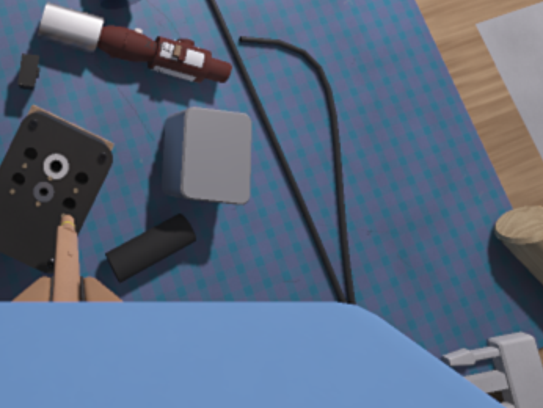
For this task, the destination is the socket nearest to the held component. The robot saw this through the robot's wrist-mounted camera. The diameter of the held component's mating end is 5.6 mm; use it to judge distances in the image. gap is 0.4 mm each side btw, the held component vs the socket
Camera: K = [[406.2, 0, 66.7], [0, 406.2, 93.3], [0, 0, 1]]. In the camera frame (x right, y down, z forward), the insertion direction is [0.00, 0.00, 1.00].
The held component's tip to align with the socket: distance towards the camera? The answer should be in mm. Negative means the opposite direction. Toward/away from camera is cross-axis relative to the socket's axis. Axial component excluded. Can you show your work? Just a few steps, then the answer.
Tip at [67, 221], socket at [69, 204]
Gap along the axis ≈ 14.3 mm
Pushed straight in, it lands at [67, 211]
Its miss has a component of 7.5 px further from the camera
Scale that way ≈ 2.19 px/mm
Offset = 7.5 / 2.19 = 3.4 mm
Answer: 3.4
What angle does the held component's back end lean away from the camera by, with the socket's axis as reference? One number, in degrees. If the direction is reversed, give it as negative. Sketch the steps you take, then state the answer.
If it were straight, the held component would be seen about 18° from end-on
It's seen about 19° from end-on
Its back end leans 19 - 18 = 1° further from the camera, so its tip points nearer to the camera
Answer: 1
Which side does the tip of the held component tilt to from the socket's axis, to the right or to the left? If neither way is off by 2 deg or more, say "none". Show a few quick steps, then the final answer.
Tip at [67, 221]
50 mm back along its center line: [67, 278]
If it were straight, that would be at [67, 275]
The difference has a component of 0.2 px to the left
At about 3.35 px/mm, that's 0.2 / 3.35 = 0.1 mm
Its back end leans asin(0.1 / 50) = 0° that way
Answer: none
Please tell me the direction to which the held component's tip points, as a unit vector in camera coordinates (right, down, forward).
[0.00, -0.02, 1.00]
